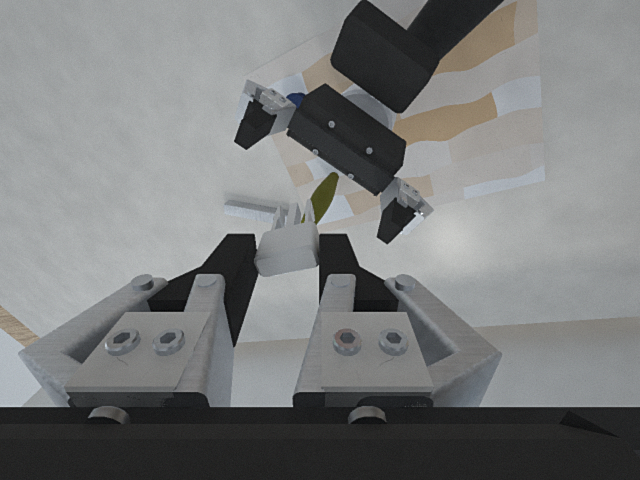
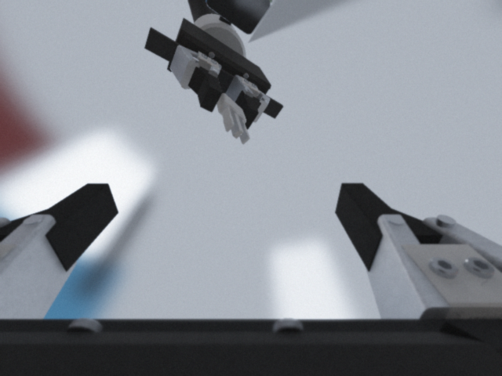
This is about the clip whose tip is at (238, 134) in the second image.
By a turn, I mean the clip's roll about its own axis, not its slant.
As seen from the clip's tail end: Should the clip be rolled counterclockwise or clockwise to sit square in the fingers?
clockwise

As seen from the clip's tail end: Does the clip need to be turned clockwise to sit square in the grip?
yes

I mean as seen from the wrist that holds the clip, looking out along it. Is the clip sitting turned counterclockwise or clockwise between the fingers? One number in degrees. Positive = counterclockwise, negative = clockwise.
14

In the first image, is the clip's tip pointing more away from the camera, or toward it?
away

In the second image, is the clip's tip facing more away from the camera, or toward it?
toward
